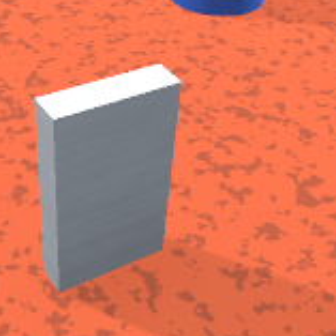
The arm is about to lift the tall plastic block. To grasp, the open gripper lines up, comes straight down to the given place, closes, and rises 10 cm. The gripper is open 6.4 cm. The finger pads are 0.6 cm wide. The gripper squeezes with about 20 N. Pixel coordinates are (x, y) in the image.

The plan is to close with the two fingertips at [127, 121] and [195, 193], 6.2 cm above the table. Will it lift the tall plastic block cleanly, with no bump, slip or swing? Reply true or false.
true
